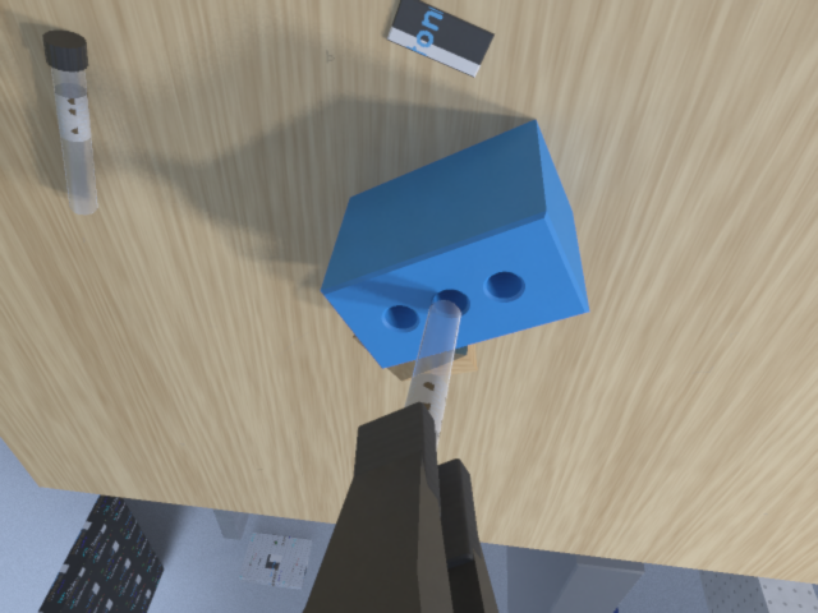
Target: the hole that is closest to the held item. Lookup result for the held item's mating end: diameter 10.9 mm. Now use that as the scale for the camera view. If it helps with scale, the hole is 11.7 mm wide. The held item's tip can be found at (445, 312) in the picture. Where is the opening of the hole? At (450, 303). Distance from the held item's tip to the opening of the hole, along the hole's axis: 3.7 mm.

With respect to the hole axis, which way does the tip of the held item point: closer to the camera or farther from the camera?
Farther
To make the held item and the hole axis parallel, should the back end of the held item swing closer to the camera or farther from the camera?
Farther
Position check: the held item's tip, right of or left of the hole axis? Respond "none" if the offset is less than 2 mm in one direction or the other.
none
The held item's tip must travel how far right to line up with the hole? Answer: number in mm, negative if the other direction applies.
2
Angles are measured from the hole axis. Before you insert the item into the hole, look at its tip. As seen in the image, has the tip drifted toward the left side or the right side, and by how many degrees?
The right side, 4 degrees
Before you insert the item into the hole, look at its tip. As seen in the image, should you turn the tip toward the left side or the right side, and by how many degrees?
The left side, 4 degrees
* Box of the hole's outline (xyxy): [433, 291, 467, 316]
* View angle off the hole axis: 43°
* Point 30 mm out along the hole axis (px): (445, 370)
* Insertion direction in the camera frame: [0.11, -0.69, 0.71]
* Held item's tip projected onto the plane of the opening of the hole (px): (445, 304)
